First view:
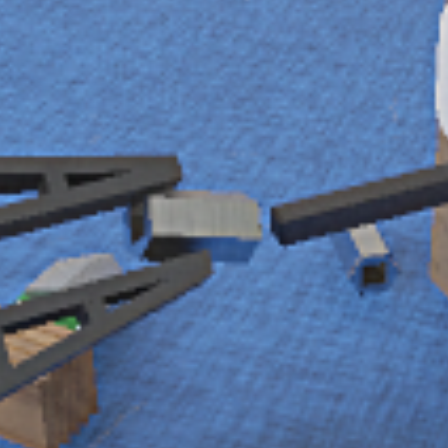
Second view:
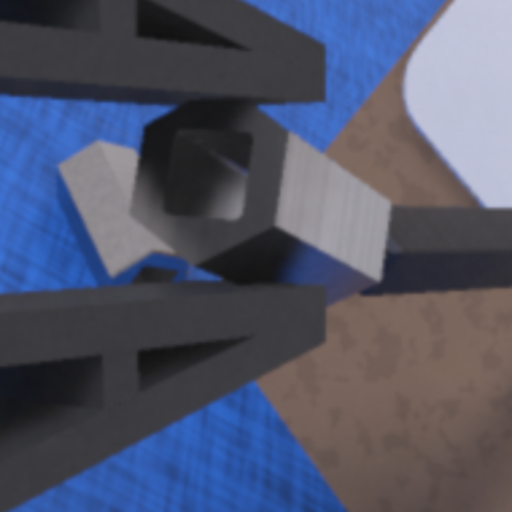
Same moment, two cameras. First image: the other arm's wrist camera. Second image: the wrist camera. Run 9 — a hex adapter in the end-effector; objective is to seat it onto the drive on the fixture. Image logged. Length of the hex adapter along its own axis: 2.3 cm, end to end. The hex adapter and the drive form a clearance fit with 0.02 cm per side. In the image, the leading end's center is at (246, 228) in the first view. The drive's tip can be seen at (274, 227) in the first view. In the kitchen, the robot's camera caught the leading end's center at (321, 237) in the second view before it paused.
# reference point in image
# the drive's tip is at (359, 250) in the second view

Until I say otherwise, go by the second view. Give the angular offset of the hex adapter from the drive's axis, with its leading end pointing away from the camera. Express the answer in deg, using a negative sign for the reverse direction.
+14
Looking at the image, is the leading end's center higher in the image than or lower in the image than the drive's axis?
higher
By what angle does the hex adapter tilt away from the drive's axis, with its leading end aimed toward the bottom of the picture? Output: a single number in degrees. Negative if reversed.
+12
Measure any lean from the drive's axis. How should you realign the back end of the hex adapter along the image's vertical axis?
Tilt it down
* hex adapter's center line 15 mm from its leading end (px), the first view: (177, 225)
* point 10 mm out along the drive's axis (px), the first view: (227, 239)
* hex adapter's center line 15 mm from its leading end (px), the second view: (253, 199)
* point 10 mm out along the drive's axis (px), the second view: (293, 252)
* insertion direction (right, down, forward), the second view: [0.61, -0.02, 0.79]
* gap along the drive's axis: 0.006 m
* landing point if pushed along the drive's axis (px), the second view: (358, 237)
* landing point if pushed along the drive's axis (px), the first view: (272, 221)
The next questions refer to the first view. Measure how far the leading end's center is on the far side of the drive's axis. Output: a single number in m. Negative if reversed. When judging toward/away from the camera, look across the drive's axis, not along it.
0.000
